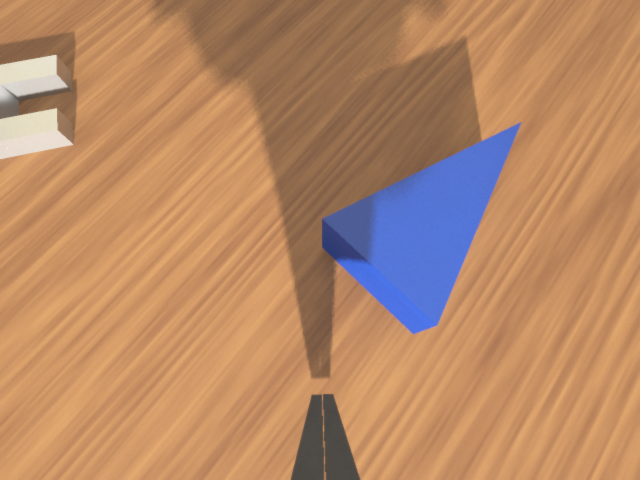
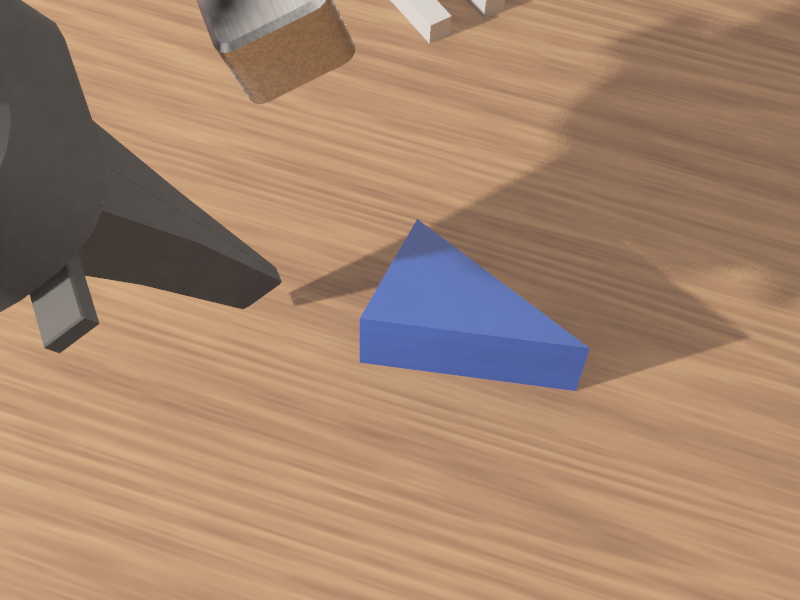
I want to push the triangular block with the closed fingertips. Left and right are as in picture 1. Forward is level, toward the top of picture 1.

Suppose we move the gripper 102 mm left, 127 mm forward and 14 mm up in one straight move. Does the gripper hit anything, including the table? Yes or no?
No

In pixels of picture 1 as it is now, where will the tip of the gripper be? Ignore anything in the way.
(39, 32)

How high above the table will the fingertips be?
25 mm
